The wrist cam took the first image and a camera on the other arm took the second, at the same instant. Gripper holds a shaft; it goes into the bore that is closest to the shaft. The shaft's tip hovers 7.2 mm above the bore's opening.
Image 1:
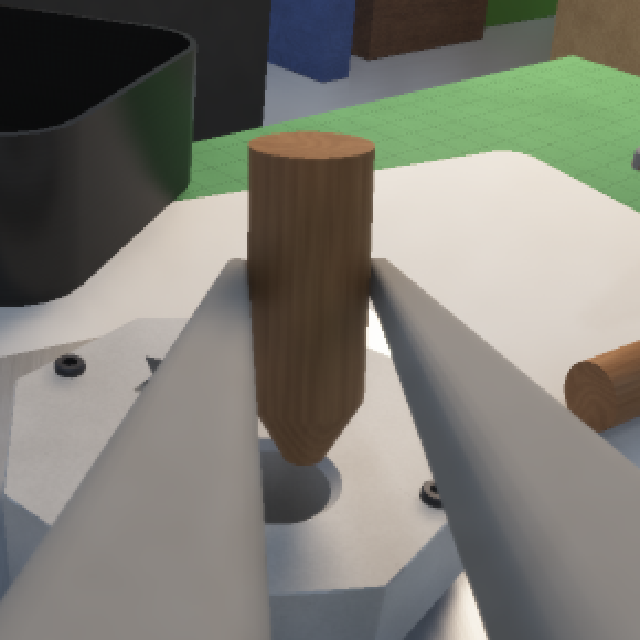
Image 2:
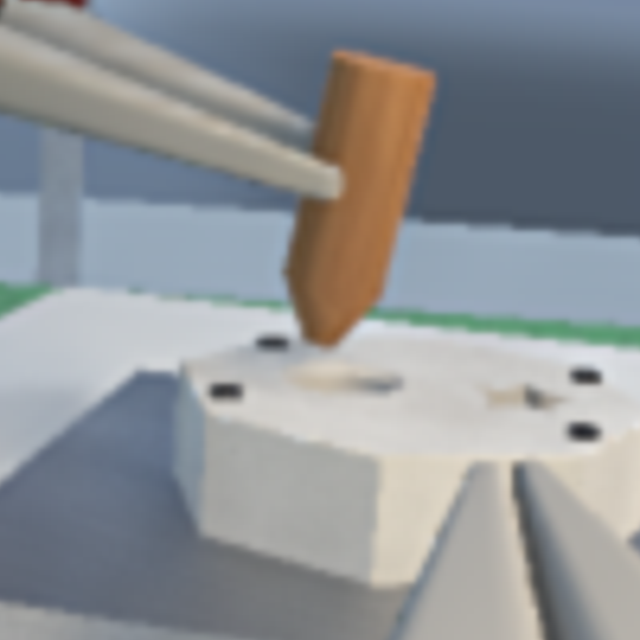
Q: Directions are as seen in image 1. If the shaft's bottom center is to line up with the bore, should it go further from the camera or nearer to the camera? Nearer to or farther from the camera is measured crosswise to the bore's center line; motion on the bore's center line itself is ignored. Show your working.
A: Image 1: bottom at (303, 455), bore at (272, 478)
Image 2: bottom at (319, 341), bore at (341, 377)
Let g be the gap along the axis, d the offset away from image 1's camera, and s the offset to the right in image 1
s ≈ 4.8 mm
In image 1 it looks 4.4 mm out along the axis: 0.78 g + 0.63 d - 0.01 s = 4.4
In image 2 it looks 6.4 mm out along the axis: 0.97 g - 0.17 d - 0.18 s = 6.4
Solving: g = 7.2 mm, d = -1.8 mm
Final answer: Further

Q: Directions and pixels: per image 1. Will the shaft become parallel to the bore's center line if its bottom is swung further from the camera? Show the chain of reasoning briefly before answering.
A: Bottom at (303, 455)
50 mm back along its center line: (311, 166)
If it were straight, that would be at (334, 182)
The difference has a component of 17.6 px further from the camera
At about 2.5 px/mm, that's 17.6 / 2.5 = 7.0 mm
Its top leans asin(7.0 / 50) = 8° that way, so its bottom points nearer to the camera
Final answer: Yes

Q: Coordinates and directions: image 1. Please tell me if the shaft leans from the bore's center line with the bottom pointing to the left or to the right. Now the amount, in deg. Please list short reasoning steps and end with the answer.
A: Bottom at (303, 455)
50 mm back along its center line: (311, 166)
If it were straight, that would be at (334, 182)
The difference has a component of 24.2 px to the left
At about 6.69 px/mm, that's 24.2 / 6.69 = 3.6 mm
Its top leans asin(3.6 / 50) = 4° that way, so its bottom points to the right
Final answer: 4° right

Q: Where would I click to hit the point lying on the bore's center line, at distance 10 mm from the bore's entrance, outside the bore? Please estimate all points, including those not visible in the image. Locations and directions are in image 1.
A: (277, 433)

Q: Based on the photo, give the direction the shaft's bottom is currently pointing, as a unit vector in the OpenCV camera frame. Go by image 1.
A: [0.00, 0.98, 0.21]

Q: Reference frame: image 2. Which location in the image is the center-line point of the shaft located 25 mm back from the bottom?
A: (349, 214)

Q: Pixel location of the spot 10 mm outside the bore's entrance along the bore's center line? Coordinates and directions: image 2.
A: (345, 326)

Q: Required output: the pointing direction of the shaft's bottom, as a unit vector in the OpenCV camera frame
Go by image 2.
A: [-0.23, 0.95, 0.22]

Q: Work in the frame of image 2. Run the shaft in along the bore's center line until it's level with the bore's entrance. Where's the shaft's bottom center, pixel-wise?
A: (316, 378)

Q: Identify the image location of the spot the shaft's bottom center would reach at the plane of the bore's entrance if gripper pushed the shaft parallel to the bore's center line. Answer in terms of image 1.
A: (299, 488)

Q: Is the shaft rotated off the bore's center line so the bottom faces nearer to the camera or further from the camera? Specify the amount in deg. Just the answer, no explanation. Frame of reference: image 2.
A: 3° further

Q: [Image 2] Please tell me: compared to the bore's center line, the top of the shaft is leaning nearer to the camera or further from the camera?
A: Nearer
